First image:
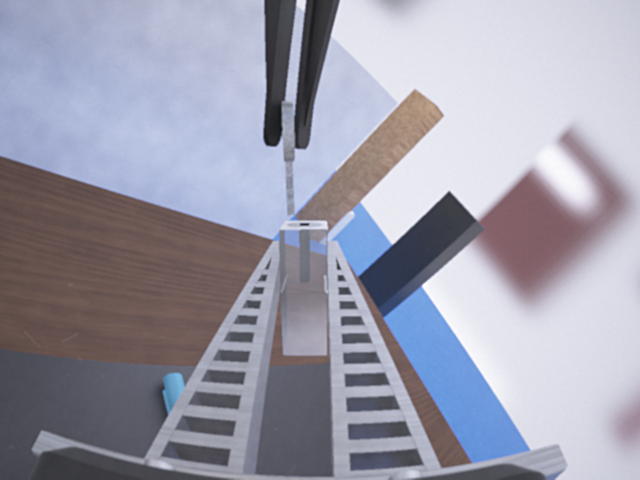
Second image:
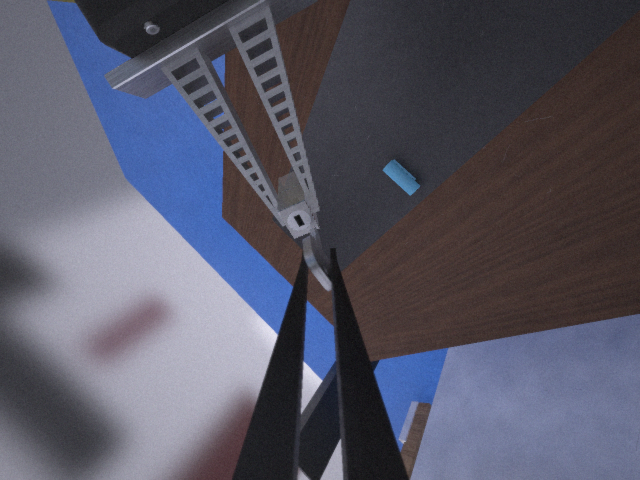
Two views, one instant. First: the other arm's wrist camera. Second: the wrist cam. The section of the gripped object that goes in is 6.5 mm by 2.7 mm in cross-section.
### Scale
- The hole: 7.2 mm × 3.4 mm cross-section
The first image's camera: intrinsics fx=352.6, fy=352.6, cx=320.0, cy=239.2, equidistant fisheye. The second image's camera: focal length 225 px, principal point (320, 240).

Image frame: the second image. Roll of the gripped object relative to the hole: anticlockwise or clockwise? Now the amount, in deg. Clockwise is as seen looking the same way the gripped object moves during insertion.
anticlockwise, 7°

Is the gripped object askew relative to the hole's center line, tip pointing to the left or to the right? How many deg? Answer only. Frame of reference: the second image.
right, 1°

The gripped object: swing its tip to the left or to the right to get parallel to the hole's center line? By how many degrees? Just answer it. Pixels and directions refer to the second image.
left, 1°

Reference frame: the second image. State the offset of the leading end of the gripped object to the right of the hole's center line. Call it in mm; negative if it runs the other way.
7.1

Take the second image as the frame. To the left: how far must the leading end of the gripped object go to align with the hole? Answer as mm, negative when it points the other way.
7.1

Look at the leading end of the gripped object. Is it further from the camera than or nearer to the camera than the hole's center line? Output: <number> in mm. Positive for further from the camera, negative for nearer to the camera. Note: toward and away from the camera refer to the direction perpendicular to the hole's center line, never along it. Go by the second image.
4.9

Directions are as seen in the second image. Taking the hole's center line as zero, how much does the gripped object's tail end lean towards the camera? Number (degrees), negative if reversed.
6

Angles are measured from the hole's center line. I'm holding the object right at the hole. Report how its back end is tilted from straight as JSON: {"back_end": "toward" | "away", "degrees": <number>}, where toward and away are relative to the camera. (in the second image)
{"back_end": "toward", "degrees": 6}

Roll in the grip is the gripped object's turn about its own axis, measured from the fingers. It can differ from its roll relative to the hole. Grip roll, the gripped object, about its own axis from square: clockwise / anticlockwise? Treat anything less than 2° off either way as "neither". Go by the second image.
anticlockwise

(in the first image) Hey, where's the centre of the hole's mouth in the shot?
(304, 224)

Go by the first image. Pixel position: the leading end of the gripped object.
(290, 214)

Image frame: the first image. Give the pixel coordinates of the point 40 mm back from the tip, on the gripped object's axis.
(287, 105)

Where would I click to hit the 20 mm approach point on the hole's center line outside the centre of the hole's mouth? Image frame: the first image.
(304, 167)

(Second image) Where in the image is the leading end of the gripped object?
(313, 229)

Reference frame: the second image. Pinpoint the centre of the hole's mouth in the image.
(299, 220)

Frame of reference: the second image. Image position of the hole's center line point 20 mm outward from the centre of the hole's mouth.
(301, 243)

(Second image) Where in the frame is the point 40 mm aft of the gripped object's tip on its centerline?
(322, 276)

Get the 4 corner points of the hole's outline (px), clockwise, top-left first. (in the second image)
(293, 216), (299, 214), (304, 224), (299, 226)

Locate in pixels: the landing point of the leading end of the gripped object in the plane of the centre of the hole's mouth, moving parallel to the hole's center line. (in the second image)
(313, 226)

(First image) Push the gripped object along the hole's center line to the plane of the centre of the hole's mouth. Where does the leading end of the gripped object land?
(291, 221)

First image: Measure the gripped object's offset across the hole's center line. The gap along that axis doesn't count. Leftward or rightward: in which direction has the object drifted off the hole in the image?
Leftward

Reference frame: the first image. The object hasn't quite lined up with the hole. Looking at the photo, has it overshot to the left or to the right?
It has overshot to the left.
